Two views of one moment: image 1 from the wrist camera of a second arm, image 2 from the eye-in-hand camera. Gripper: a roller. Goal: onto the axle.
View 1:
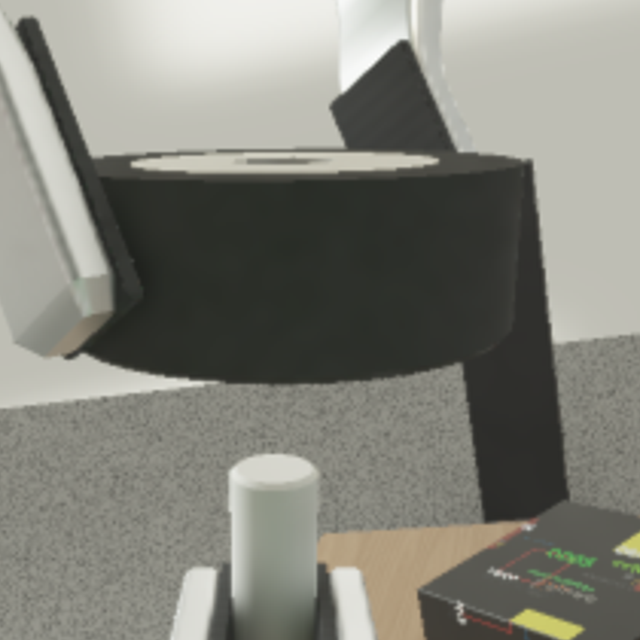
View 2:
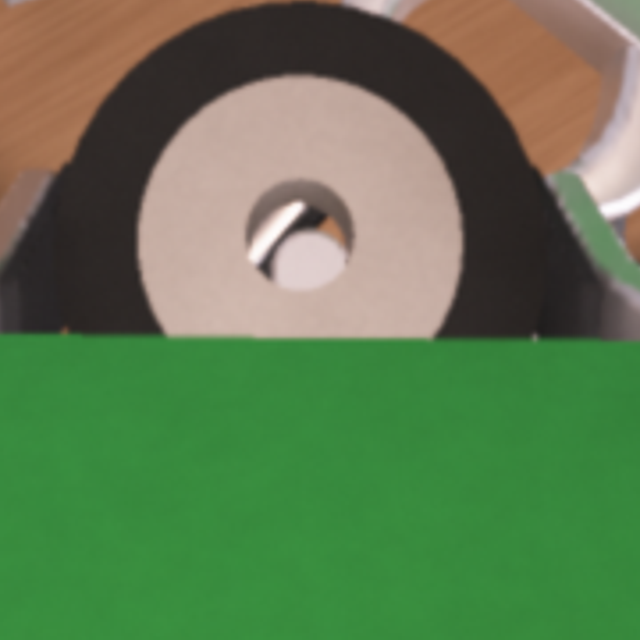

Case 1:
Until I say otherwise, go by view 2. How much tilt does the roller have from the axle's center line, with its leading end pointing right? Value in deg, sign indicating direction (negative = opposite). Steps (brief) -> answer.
Leading end at (298, 252)
10 mm back along its center line: (299, 239)
If it were straight, that would be at (298, 238)
The difference has a component of 0.7 px right
At about 12.05 px/mm, that's 0.7 / 12.05 = 0.1 mm
Its back end leans asin(0.1 / 10) = 1° that way, so its leading end points left
=> -1

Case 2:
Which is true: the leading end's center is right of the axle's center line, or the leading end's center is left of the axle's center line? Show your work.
Leading end at (298, 252), axle at (311, 269)
Gap along the axis ≈ 13.4 mm
Pushed straight on, it lands at (298, 268)
Its miss has a component of 13.0 px left
Scale that way ≈ 9.74 px/mm
Offset = 13.0 / 9.74 = 1.3 mm
=> left

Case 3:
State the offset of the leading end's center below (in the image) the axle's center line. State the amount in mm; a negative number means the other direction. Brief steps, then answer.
Leading end at (298, 252), axle at (311, 269)
Gap along the axis ≈ 13.4 mm
Pushed straight on, it lands at (298, 268)
Its miss has a component of 0.7 px up in the image
Scale that way ≈ 10.05 px/mm
Offset = 0.7 / 10.05 = 0.1 mm
=> -0.1

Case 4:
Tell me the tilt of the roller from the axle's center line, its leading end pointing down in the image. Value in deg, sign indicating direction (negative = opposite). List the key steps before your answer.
Leading end at (298, 252)
10 mm back along its center line: (299, 239)
If it were straight, that would be at (298, 238)
The difference has a component of 1.2 px down in the image
At about 12.31 px/mm, that's 1.2 / 12.31 = 0.1 mm
Its back end leans asin(0.1 / 10) = 1° that way, so its leading end points up in the image
=> -1
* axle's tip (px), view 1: (274, 468)
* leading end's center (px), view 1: (285, 324)
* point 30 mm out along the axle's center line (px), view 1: (274, 129)
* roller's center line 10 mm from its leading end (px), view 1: (284, 209)
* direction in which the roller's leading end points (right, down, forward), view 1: [0.01, 0.94, 0.33]
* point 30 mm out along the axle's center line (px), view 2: (316, 227)
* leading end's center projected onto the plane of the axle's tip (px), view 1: (285, 464)
